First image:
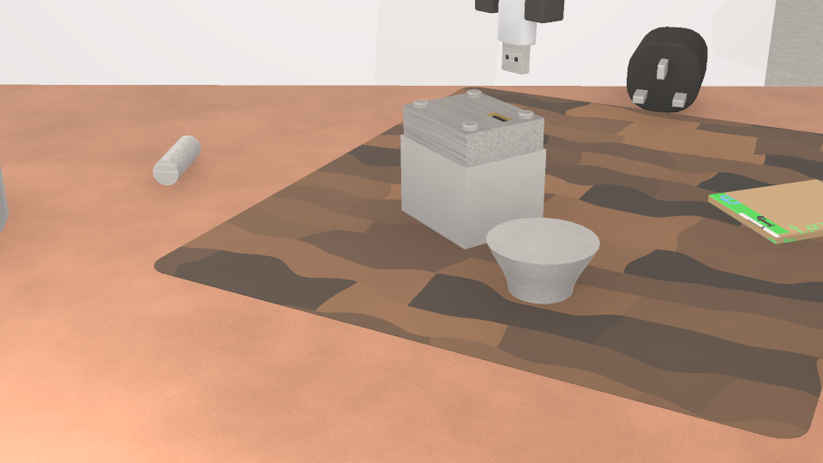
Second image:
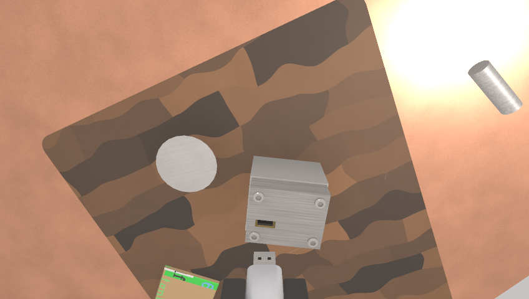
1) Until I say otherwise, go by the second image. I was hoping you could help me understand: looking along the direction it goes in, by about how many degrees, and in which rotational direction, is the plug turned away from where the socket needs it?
6° counterclockwise

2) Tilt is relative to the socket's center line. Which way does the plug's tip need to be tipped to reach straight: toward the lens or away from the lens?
Away from the lens, by 2°.

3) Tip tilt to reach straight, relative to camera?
2° away from the camera.

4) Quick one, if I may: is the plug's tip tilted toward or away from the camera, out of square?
Toward

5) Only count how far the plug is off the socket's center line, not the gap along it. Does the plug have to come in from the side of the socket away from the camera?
Yes

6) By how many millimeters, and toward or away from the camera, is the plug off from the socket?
8 mm away from the camera.
